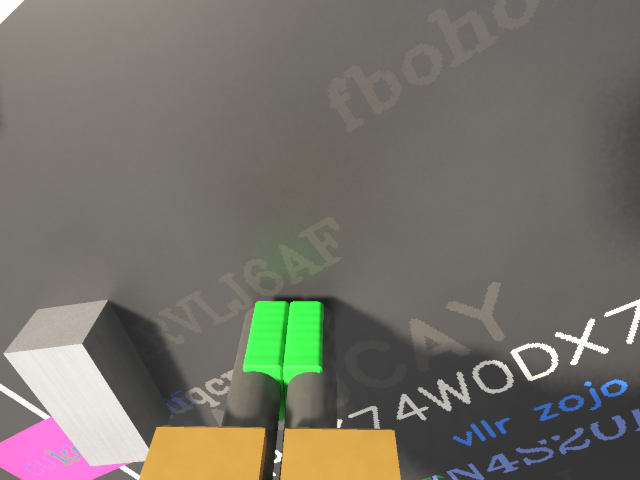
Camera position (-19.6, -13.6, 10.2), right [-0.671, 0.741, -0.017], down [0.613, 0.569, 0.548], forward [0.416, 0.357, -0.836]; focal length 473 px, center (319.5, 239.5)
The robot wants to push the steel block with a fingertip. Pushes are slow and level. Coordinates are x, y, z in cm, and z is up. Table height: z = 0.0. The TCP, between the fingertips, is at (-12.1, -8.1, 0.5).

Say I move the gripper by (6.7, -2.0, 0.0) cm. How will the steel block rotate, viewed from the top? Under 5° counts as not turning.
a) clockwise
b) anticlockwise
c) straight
a

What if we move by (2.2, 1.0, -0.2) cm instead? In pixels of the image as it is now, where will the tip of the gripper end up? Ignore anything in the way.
(269, 377)

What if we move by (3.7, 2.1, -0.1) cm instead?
(267, 417)

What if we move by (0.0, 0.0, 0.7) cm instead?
(288, 346)

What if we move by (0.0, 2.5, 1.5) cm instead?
(356, 413)

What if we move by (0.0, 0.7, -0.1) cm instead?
(309, 336)

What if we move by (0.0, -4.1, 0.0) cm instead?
(164, 244)
